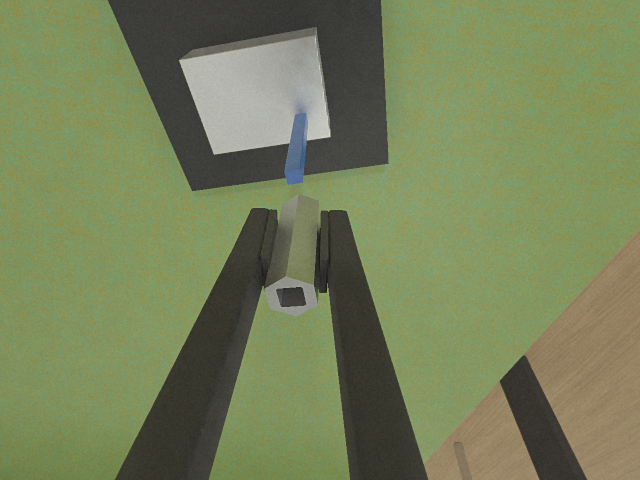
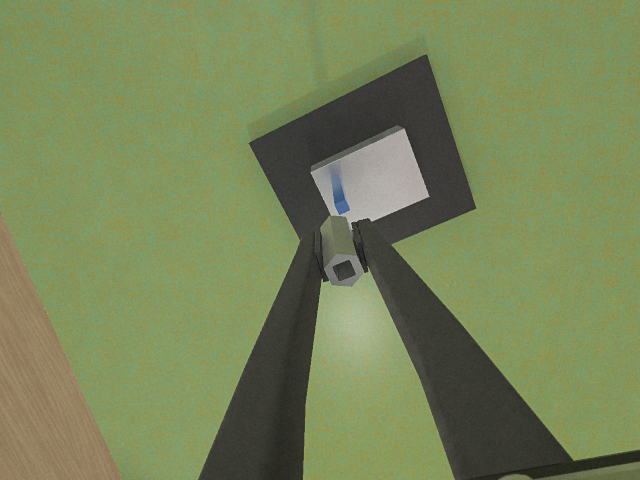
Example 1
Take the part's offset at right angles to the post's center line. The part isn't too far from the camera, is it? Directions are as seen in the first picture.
No, it isn't.

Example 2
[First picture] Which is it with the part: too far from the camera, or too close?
Too close to the camera, 1.5 mm.

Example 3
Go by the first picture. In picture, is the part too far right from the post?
Yes

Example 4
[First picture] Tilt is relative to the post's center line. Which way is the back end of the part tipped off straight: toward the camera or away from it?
The back end is tipped toward the camera.
